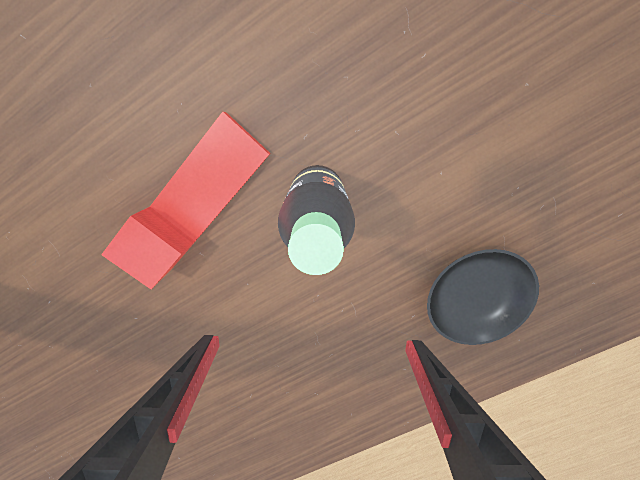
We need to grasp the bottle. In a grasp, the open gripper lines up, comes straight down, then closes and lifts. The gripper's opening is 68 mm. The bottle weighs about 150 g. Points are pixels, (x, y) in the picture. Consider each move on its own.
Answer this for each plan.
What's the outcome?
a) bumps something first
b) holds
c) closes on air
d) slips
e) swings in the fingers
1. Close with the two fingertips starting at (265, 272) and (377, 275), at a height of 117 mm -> c
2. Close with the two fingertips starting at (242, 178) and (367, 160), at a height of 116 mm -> c
